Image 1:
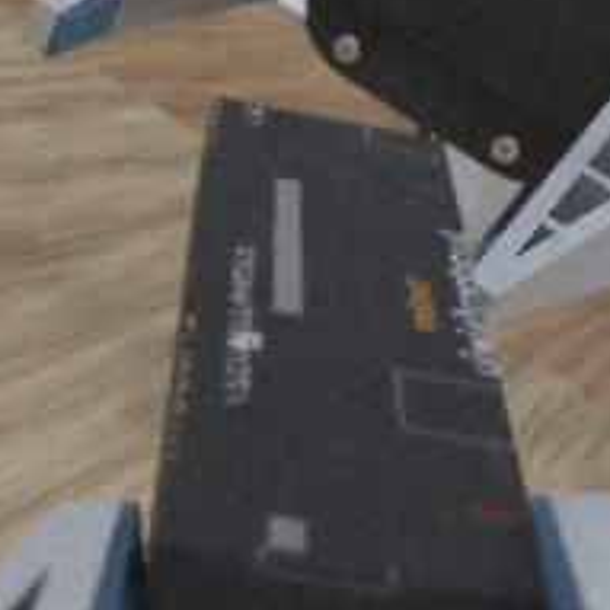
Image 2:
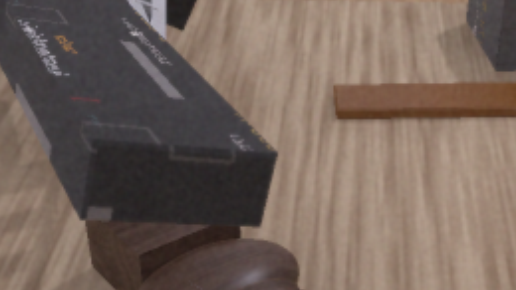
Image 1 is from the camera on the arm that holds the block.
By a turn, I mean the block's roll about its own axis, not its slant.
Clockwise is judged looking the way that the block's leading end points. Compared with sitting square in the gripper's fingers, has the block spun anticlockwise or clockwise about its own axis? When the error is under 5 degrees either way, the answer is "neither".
Clockwise

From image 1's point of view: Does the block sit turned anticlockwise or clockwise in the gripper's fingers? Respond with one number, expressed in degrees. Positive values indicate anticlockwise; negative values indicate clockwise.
-13

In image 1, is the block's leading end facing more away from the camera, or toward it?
Away

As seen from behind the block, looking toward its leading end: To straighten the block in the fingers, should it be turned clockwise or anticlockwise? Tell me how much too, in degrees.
Anticlockwise, 13 degrees

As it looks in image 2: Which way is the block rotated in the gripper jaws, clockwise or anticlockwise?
Anticlockwise
